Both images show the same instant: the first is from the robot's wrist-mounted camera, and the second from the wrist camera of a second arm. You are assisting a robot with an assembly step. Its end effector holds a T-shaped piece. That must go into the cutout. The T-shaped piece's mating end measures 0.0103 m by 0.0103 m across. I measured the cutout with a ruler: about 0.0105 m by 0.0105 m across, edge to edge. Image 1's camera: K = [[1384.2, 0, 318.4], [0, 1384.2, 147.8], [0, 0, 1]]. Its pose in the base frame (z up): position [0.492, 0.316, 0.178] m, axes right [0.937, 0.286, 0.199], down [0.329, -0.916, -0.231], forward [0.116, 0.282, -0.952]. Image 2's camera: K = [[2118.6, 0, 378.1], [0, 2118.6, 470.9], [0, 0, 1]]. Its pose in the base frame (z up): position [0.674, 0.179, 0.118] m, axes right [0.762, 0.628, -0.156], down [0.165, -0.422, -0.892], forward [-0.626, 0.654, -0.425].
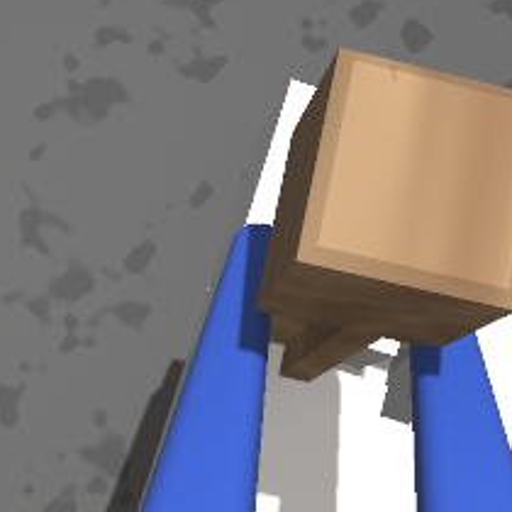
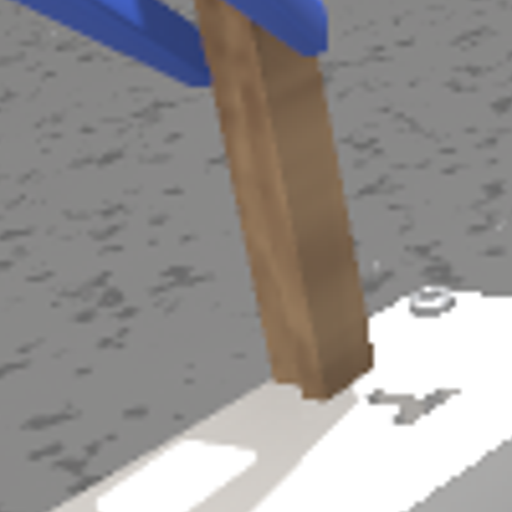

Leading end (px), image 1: (273, 328)
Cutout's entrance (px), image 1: (379, 367)
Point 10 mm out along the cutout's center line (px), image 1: (401, 359)
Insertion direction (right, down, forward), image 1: [-0.20, 0.23, 0.95]
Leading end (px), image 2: (317, 381)
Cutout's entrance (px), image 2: (401, 401)
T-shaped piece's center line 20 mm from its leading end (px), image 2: (284, 218)
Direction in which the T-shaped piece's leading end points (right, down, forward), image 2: [0.17, 0.90, 0.39]
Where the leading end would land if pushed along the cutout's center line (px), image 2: (317, 383)
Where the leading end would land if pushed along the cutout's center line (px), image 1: (272, 328)
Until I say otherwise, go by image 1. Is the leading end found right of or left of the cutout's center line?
Left
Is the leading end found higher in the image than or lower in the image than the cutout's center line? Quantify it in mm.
4.1 mm higher
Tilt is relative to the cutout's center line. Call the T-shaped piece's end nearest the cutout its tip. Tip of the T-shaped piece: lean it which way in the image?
Left
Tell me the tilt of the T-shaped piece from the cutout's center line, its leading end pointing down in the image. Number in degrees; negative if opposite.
1
